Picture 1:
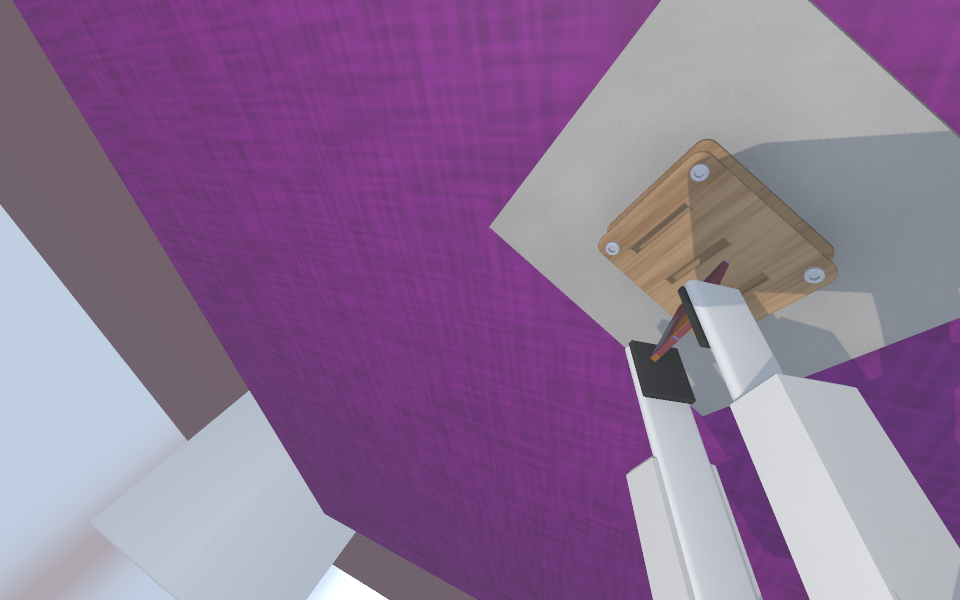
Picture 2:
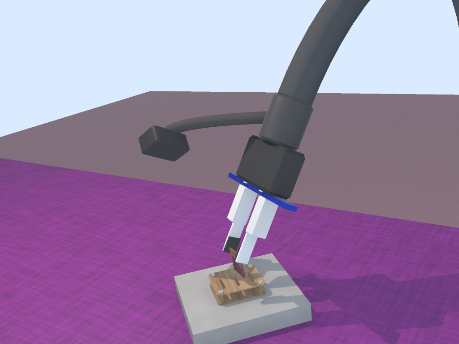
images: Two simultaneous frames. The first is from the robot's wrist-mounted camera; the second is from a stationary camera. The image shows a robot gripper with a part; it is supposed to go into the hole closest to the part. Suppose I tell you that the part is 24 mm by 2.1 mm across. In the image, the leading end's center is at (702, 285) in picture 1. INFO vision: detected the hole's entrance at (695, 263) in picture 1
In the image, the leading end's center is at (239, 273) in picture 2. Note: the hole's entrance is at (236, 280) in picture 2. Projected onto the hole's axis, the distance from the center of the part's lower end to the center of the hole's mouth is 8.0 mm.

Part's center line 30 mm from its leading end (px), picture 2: (234, 252)
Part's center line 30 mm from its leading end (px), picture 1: (677, 335)
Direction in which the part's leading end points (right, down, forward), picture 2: [0.20, 0.89, 0.41]
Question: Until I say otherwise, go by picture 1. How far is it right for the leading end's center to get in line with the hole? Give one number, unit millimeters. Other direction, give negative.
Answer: -4
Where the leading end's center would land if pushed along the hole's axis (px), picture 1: (705, 274)
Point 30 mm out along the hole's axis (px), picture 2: (233, 257)
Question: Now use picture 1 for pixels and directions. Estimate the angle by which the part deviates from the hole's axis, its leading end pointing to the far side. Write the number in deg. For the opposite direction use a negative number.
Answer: 1
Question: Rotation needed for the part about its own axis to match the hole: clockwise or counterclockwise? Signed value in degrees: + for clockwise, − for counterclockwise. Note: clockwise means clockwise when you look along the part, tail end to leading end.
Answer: 13
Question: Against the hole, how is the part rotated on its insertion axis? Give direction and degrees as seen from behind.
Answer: Anticlockwise 13°
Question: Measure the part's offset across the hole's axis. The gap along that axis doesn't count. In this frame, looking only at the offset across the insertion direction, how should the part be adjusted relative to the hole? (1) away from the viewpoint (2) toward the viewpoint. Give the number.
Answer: 2
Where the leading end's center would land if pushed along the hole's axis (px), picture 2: (240, 279)
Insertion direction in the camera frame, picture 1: [0.47, -0.55, 0.69]
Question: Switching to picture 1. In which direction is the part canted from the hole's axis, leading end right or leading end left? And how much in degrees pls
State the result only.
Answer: Right, 7°
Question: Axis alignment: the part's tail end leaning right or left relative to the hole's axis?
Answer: Left
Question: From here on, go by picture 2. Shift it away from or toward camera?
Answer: Toward
